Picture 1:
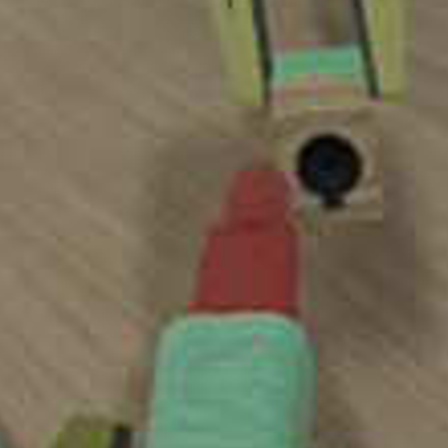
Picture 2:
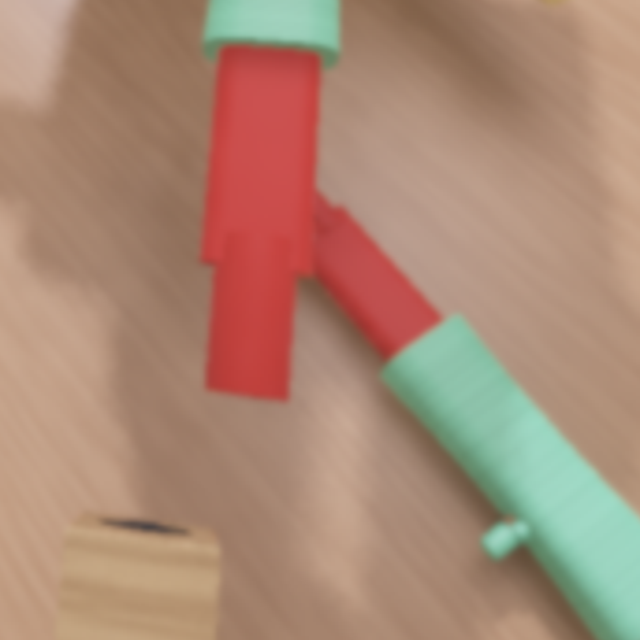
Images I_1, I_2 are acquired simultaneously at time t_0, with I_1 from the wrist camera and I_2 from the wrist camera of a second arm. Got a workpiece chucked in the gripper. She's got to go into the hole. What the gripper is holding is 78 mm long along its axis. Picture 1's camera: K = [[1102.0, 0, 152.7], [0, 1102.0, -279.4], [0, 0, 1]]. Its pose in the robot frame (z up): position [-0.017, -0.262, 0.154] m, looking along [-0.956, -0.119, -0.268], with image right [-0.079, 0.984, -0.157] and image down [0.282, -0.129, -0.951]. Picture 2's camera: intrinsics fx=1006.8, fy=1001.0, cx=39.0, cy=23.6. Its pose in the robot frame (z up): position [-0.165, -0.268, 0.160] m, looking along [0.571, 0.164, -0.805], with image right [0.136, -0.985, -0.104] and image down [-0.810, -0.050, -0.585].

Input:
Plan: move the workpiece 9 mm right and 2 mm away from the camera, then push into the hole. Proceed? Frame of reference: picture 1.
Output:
Yes. It's already straight, so go ahead.
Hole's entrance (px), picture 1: [328, 166]
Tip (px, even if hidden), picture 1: [257, 191]
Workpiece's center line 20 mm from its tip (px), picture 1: [247, 275]
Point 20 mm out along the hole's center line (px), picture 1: [334, 238]
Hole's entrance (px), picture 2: [145, 526]
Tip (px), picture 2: [246, 396]
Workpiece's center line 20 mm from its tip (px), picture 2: [259, 197]
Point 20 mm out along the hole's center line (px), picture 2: [159, 318]
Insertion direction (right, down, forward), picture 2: [-0.11, 0.93, -0.35]
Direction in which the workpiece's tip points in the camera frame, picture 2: [-0.14, 0.93, -0.35]
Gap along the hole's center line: 13 mm
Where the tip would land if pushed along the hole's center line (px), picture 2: [240, 544]
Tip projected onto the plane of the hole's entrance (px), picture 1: [260, 148]

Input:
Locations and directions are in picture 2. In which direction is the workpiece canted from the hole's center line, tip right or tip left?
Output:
Left

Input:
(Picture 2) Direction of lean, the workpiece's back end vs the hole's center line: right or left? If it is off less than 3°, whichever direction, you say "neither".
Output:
neither
